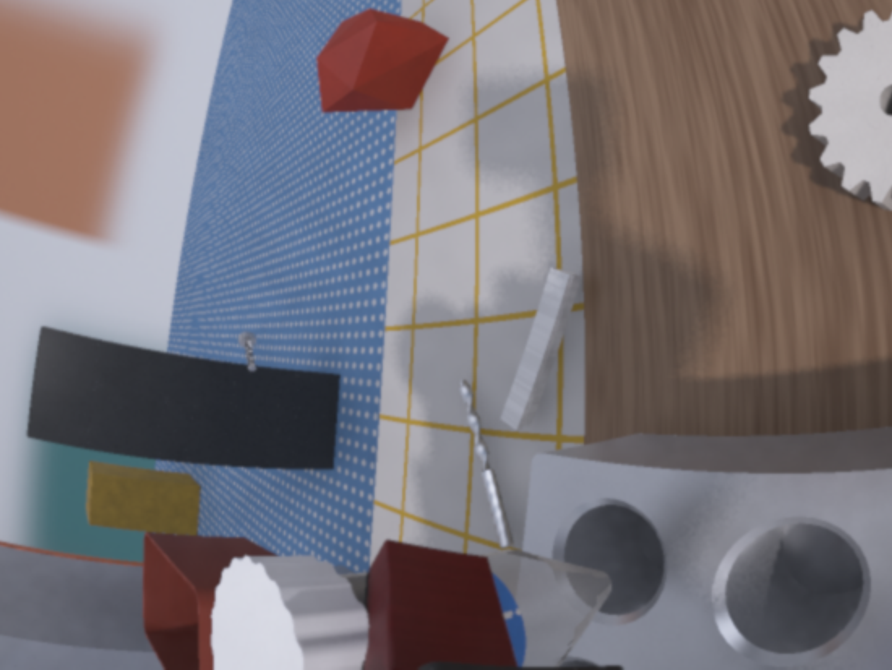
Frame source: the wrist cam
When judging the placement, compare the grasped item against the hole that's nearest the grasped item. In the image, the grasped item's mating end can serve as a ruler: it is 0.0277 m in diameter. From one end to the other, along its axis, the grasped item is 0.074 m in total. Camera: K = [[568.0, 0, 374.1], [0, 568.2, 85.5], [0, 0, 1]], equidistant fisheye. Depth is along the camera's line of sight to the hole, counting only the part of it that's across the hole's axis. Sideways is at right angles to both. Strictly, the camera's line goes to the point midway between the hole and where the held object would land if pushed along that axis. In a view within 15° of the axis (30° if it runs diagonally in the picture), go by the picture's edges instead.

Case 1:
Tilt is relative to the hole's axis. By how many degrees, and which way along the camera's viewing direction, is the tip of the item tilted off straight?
3° away from the camera
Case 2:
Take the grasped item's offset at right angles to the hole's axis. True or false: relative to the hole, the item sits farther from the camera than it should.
False
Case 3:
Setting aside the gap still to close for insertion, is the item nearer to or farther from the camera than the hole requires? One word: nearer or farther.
nearer
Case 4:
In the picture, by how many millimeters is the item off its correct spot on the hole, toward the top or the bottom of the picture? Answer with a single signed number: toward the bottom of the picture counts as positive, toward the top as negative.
+4.2 mm
